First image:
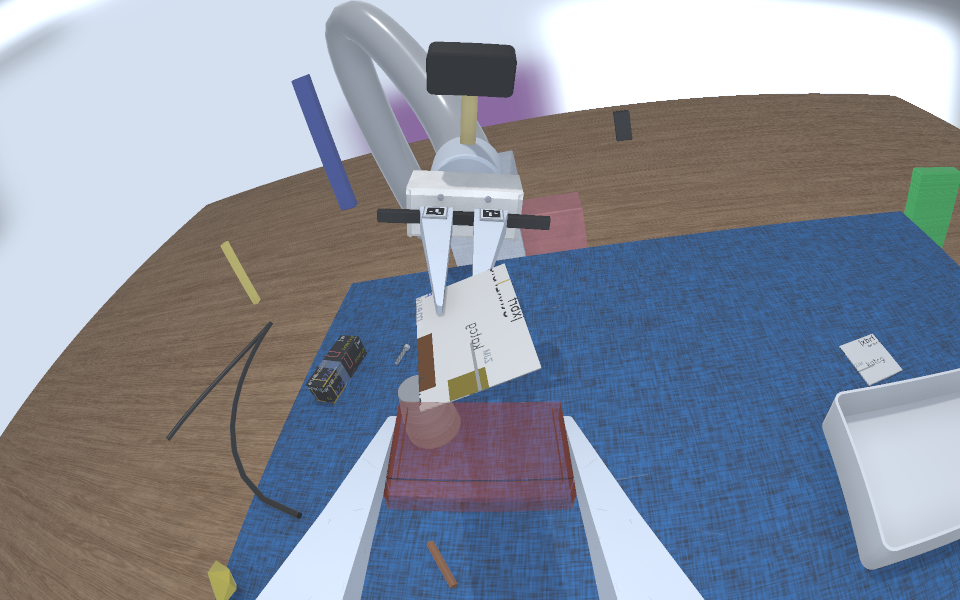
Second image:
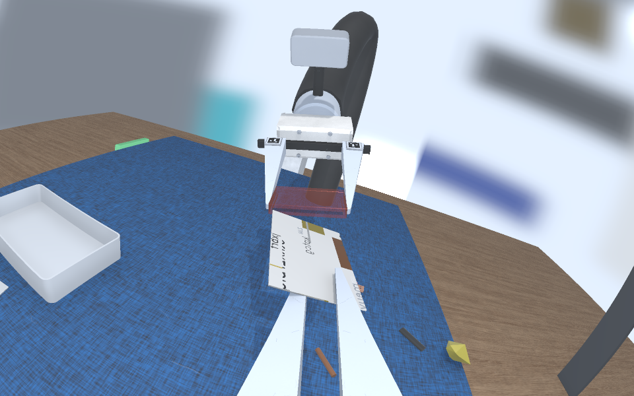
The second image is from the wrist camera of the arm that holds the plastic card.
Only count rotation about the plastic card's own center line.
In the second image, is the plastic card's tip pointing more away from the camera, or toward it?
away
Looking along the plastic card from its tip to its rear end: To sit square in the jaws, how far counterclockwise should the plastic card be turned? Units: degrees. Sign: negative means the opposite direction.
-24
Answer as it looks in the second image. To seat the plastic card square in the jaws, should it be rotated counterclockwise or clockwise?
counterclockwise
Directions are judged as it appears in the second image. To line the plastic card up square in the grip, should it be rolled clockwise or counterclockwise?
counterclockwise
